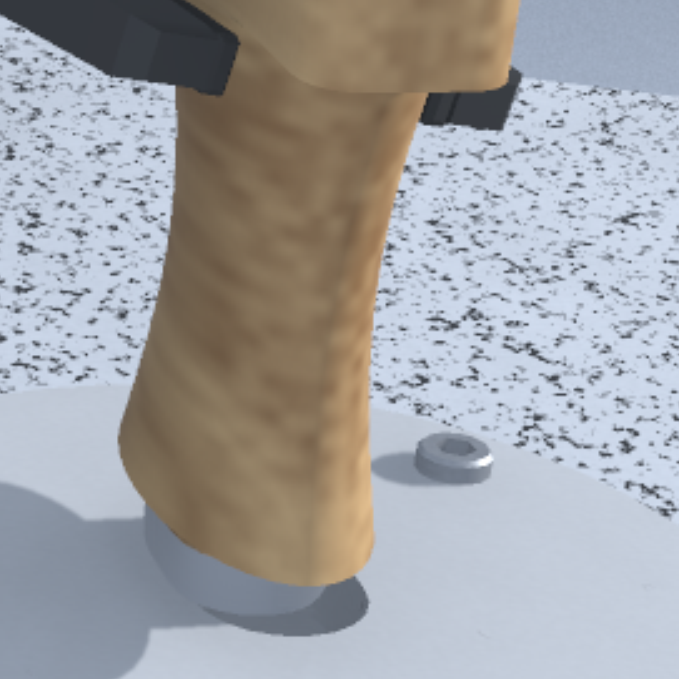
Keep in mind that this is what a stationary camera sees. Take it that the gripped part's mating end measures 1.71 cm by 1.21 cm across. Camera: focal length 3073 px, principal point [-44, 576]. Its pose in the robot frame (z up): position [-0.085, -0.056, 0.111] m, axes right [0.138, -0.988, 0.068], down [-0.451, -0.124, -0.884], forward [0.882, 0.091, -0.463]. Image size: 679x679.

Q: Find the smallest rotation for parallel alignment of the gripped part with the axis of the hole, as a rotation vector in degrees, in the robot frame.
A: [0, 0, 0]
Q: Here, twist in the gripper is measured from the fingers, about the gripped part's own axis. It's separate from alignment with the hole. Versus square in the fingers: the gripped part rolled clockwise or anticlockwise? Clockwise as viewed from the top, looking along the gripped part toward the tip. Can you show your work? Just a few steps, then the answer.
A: Across its tip, its midline runs from [158, 566] to [306, 559]
Square in the fingers, that would run from [166, 576] to [297, 550]
So it's rolled about 15° clockwise
=> Clockwise
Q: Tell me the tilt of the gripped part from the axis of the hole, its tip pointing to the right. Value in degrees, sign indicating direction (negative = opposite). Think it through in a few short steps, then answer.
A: Tip at [232, 563]
30 mm back along its center line: [280, 178]
If it were straight, that would be at [280, 178]
The difference has a component of 0.0 px to the right
At about 14.54 px/mm, that's 0.0 / 14.54 = 0.0 mm
Its top leans asin(0.0 / 30) = 0° that way
=> 0
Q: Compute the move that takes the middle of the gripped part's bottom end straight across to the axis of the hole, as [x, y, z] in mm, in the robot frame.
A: [-0.7, -2.6, 0.0]
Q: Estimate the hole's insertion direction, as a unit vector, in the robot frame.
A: [0.00, 0.00, -1.00]
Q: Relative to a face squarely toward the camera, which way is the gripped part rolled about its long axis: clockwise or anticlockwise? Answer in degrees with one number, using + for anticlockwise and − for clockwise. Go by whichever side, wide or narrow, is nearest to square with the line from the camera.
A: 21
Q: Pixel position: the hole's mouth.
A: [266, 576]
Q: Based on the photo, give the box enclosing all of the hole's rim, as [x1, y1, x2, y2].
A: [167, 520, 368, 636]
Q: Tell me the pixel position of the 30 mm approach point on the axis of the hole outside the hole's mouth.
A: [316, 190]
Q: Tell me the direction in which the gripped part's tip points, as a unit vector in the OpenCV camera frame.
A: [-0.07, 0.88, 0.46]
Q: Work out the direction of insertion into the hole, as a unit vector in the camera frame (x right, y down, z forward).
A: [-0.07, 0.88, 0.46]
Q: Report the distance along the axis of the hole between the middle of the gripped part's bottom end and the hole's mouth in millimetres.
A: 0.4 mm
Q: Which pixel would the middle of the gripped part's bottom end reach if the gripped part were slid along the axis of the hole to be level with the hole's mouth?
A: [232, 567]
